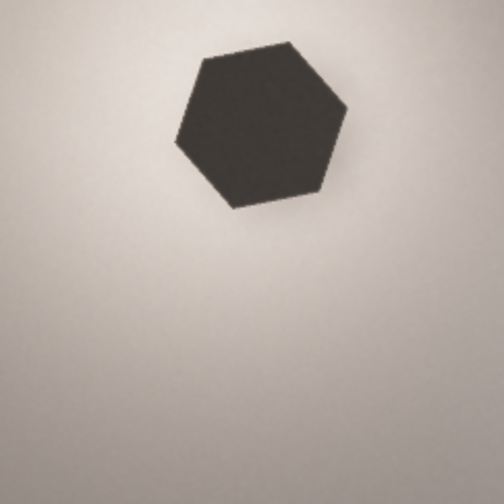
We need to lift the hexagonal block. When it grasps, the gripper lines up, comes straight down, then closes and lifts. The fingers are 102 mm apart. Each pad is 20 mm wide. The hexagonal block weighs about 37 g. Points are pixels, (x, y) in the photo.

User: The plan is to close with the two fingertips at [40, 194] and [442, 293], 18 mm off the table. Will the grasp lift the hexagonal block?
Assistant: No
